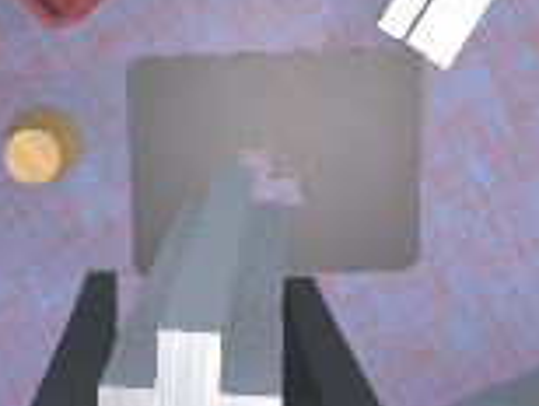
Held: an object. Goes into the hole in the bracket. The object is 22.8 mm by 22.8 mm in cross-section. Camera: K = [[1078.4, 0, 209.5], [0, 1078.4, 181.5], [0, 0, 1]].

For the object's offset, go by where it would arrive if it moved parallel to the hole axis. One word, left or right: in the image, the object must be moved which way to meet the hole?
right
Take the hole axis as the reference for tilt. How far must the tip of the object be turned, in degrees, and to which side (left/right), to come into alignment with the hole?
7 degrees, left
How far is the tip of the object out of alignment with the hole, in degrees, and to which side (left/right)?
7 degrees, right
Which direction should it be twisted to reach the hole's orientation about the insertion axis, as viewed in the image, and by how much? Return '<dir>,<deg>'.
counterclockwise,4
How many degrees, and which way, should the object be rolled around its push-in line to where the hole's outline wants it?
4° counterclockwise.
